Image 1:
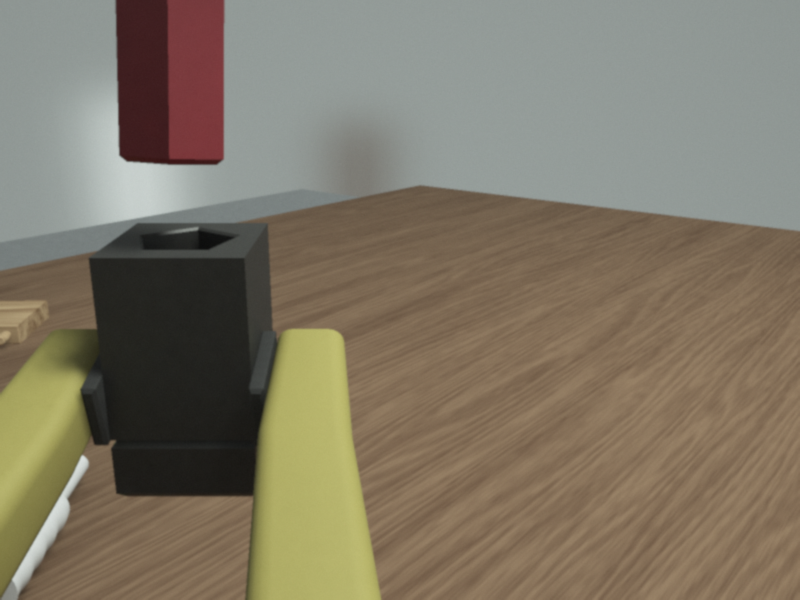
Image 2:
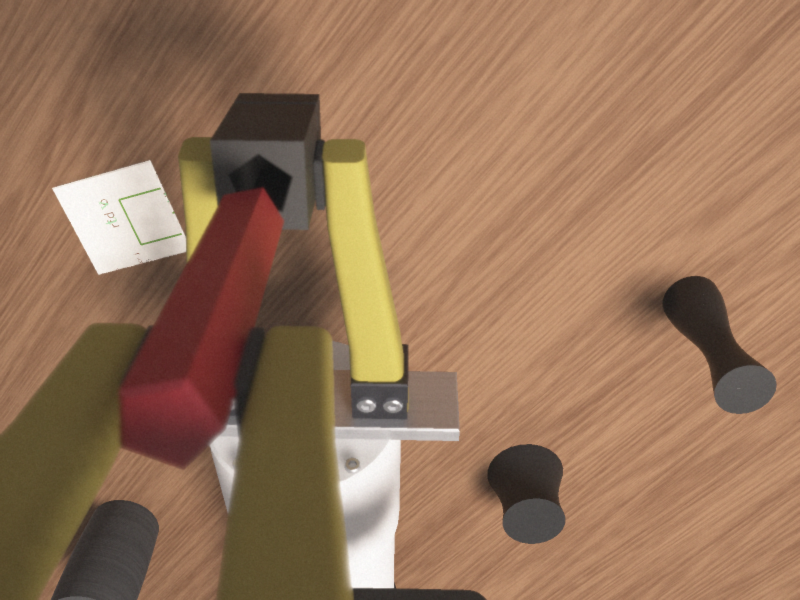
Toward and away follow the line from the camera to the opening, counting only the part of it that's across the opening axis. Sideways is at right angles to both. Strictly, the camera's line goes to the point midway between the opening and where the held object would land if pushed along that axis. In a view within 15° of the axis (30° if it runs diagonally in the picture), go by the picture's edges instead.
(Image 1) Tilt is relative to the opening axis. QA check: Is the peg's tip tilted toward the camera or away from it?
The tip is tilted 5° toward the camera.
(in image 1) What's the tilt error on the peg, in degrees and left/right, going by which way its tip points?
4° left
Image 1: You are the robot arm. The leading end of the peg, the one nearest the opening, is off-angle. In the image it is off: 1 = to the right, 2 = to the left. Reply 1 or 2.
2
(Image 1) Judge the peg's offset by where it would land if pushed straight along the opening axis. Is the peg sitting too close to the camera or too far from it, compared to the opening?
Too close
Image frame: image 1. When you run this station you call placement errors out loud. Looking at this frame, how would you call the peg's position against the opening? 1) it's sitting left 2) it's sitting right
1
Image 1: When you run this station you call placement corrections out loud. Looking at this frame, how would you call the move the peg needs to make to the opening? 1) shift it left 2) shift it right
2
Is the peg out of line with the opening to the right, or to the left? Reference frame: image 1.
left
